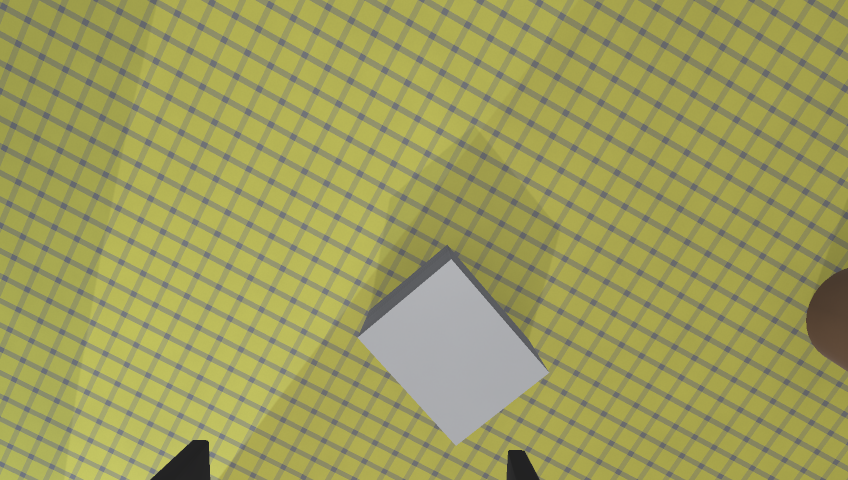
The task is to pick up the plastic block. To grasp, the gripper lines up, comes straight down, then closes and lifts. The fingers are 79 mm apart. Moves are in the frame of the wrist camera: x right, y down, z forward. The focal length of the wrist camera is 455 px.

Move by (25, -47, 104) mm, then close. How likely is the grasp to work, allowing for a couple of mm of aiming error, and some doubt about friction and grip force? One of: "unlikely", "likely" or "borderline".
unlikely

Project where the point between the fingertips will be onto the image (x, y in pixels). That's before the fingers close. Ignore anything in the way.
(438, 271)

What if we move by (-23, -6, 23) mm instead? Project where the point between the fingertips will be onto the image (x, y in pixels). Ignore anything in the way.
(296, 418)

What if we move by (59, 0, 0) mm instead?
(580, 474)

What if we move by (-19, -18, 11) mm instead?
(297, 394)

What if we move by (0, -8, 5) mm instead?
(360, 436)

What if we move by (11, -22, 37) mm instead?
(404, 355)

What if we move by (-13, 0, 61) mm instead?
(347, 395)
